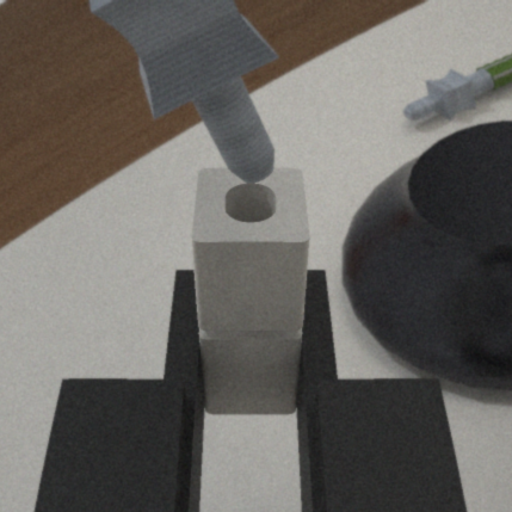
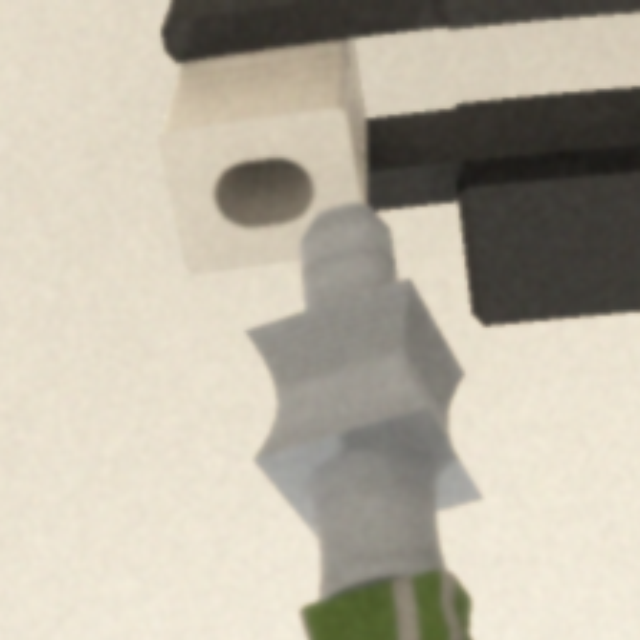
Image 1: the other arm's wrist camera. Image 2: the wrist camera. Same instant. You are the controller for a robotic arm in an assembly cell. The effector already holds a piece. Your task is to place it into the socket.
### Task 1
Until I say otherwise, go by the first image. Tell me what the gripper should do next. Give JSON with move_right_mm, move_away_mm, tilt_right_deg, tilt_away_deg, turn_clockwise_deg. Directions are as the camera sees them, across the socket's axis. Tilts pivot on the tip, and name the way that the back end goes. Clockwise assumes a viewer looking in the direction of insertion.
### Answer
{"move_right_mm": -0.6, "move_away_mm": 6.4, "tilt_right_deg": 22, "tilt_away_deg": 2, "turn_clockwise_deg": 14}
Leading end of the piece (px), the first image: (256, 168)
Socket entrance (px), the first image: (250, 202)
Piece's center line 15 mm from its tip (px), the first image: (192, 42)
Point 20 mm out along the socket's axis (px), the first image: (250, 39)
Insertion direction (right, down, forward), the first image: [0.00, 0.68, 0.73]
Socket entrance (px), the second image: (264, 193)
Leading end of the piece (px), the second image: (343, 221)
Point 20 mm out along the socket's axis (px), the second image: (250, 310)
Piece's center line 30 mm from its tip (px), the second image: (381, 564)
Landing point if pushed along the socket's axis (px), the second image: (343, 175)
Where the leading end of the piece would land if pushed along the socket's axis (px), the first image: (255, 236)

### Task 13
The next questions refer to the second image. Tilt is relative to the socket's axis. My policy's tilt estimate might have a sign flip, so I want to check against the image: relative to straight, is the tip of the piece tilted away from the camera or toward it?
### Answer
The tip is tilted toward the camera.

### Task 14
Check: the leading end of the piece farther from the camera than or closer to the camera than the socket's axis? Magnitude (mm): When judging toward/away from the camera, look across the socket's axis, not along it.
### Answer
Closer, 2 mm

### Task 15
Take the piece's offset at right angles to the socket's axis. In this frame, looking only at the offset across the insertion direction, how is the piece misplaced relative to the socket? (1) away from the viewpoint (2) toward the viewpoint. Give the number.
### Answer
2
